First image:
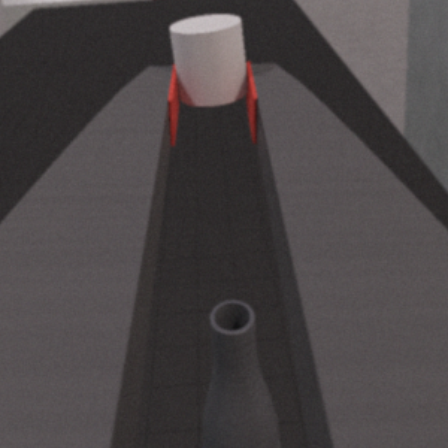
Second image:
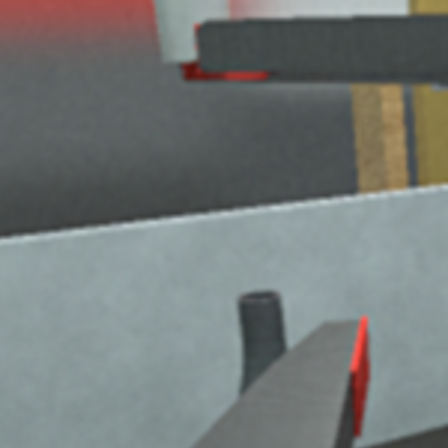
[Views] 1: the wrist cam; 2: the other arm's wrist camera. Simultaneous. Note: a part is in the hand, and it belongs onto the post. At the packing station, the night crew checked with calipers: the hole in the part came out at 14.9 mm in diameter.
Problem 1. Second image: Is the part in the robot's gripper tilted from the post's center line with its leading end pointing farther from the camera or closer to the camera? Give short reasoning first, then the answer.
If it were straight, the part would be seen about 93° from end-on
It's seen about 90° from end-on
Its upper end leans 93 - 90 = 3° closer to the camera, so its leading end points farther from the camera
=> farther
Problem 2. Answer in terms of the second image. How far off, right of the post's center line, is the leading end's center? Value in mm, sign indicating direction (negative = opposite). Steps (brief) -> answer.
Leading end at [199, 60], post at [259, 295]
Gap along the axis ≈ 69.0 mm
Pushed straight on, it lands at [229, 301]
Its miss has a component of 30.2 px left
Scale that way ≈ 3.42 px/mm
Offset = 30.2 / 3.42 = 8.8 mm
=> -8.8
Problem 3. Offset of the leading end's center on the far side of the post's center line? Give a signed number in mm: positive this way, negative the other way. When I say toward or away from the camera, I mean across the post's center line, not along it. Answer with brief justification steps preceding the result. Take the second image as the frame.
The second image: leading end at [199, 60], post at [259, 295]
The first image: leading end at [214, 93], post at [232, 316]
Let g be the gap along the axis, d the offset away from the second image's camera, and s the offset to the right in the second image
s ≈ -8.9 mm
In the second image it looks 66.6 mm out along the axis: 0.97 g + 0.23 d = 66.6
In the first image it looks -0.4 mm across the axis (right is positive): 0.97 d - 0.24 s = -0.4
Solving: g = 69.3 mm, d = -2.6 mm
=> -2.6
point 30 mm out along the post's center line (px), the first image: [225, 232]
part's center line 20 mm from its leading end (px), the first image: [205, 25]
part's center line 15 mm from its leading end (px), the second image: [191, 3]
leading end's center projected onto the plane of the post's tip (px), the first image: [229, 294]
